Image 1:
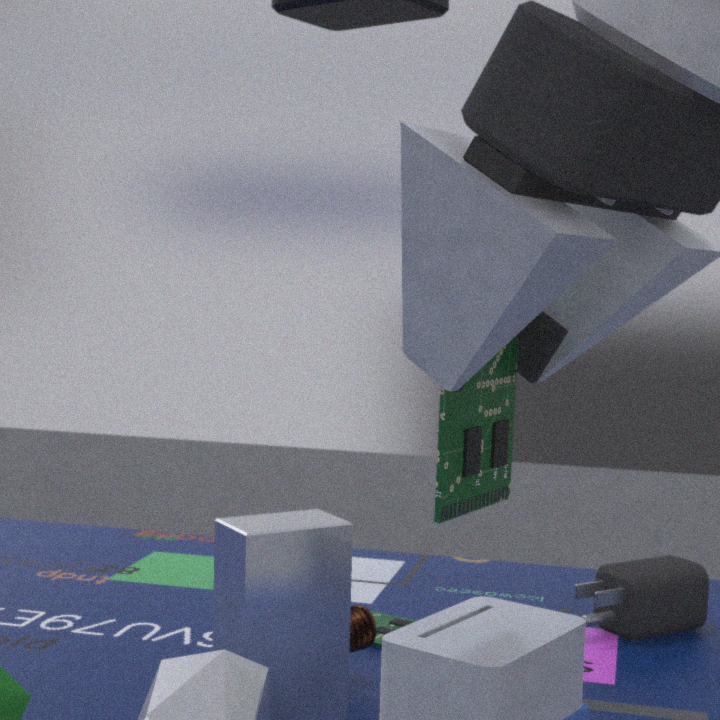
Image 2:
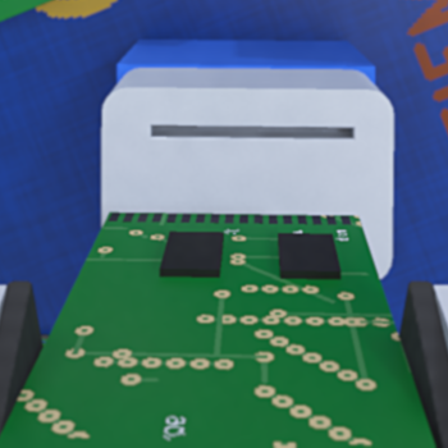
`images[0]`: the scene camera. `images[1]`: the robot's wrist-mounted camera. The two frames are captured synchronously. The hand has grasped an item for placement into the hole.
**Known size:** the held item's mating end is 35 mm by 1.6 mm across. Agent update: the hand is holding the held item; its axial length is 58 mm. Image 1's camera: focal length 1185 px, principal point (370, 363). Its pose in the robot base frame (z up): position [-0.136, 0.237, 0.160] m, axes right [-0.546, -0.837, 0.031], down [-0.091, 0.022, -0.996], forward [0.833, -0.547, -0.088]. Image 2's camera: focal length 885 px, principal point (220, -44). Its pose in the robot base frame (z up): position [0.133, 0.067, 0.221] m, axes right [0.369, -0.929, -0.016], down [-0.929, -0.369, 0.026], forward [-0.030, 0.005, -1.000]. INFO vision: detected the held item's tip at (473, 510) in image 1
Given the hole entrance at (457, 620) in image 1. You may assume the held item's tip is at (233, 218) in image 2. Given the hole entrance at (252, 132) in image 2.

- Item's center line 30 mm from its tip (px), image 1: (479, 393)
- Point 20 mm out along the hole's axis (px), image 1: (460, 544)
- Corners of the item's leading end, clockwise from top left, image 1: (434, 522), (504, 497), (509, 498), (439, 524)
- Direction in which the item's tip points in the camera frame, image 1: [-0.04, 0.99, 0.13]
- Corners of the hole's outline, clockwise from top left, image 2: (151, 125), (354, 127), (354, 139), (151, 137)
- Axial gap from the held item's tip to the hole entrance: 30.4 mm
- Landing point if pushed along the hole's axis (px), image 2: (233, 162)
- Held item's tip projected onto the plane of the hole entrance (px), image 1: (469, 627)
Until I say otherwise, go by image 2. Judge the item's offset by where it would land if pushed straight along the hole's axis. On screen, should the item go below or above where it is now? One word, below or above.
above
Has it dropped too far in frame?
Yes
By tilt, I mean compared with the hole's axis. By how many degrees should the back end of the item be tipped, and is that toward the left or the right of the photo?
2°, toward the right.
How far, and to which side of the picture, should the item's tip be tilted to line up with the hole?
2° to the left
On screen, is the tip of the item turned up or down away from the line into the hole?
up
